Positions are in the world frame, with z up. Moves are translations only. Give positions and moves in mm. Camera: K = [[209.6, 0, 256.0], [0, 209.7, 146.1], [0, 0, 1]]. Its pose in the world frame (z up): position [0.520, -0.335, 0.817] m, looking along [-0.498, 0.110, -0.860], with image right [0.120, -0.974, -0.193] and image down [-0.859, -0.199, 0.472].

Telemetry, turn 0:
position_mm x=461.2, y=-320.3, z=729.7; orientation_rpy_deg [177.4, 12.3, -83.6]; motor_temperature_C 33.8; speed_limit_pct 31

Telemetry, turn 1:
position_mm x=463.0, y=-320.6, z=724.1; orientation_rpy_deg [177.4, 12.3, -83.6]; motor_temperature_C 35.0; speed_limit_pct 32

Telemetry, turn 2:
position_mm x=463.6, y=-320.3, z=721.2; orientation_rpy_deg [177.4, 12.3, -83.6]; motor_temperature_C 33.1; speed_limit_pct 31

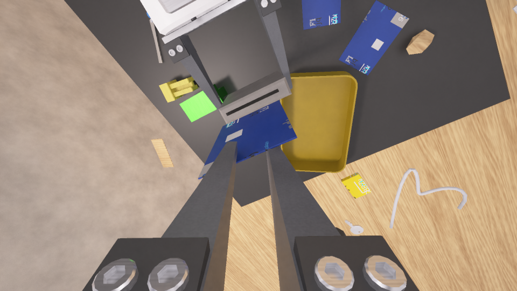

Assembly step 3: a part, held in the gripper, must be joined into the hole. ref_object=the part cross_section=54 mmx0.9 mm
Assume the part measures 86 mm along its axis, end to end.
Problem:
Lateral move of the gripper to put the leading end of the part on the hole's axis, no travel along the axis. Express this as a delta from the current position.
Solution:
x=3.9, y=-0.3, z=-0.5

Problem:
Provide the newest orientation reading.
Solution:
[177.4, 12.3, -83.6]
